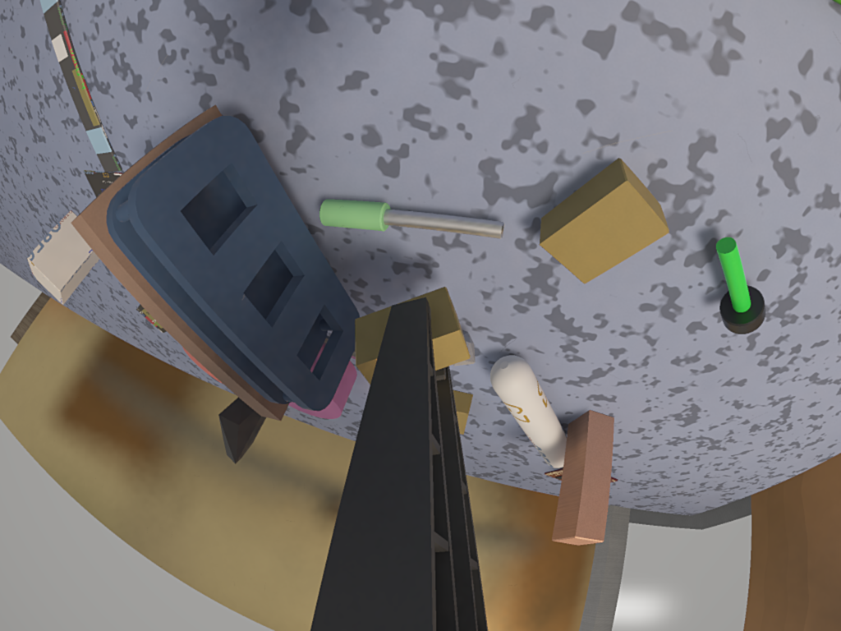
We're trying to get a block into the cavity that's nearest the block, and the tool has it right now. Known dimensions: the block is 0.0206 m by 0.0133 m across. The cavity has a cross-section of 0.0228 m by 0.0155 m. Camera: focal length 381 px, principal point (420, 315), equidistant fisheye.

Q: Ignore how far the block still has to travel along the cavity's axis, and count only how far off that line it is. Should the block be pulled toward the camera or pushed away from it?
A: pushed
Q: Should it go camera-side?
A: No.
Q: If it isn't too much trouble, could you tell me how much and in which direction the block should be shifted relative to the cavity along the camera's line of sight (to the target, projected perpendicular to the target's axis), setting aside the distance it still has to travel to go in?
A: 2.6 mm away from the camera
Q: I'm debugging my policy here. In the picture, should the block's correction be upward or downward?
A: Upward
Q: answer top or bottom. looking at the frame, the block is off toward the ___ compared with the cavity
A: bottom
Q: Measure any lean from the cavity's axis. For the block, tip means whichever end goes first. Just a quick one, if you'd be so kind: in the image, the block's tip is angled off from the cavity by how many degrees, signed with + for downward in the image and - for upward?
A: +21.6°
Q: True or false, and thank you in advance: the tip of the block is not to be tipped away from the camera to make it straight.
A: False
